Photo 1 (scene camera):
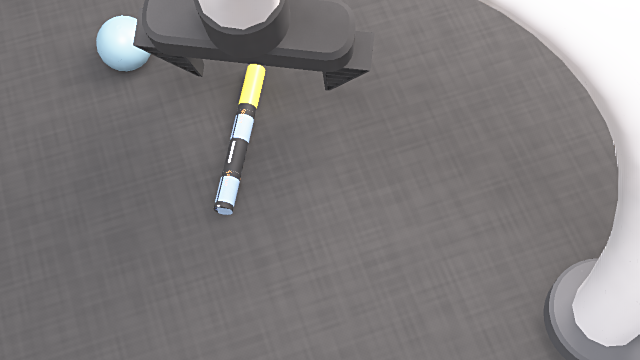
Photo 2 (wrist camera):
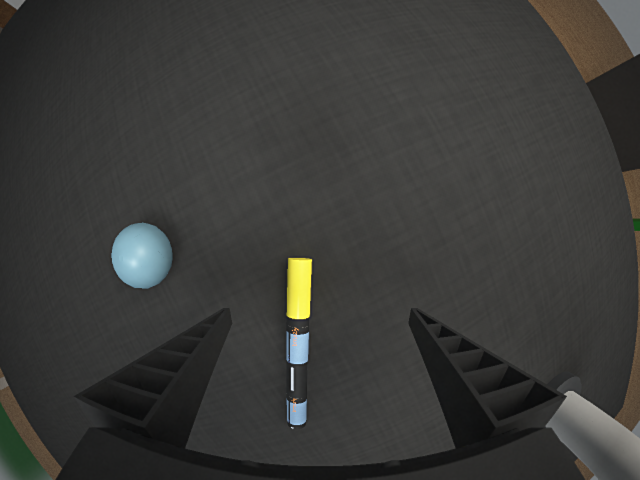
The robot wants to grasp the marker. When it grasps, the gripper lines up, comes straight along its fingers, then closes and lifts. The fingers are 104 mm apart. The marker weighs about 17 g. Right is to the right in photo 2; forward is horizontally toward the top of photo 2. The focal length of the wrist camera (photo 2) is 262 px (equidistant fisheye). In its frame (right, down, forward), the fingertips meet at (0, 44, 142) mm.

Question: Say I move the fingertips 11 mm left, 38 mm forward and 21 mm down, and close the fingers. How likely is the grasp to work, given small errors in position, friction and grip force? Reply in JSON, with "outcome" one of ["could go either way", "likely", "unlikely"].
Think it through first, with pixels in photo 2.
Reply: Open fingertips: (222, 249) and (384, 249)
Their height above the table: 23 mm
Way in: clear.
Between the pads: nothing. They close 22 mm to the side of it.
Answer: {"outcome": "unlikely"}
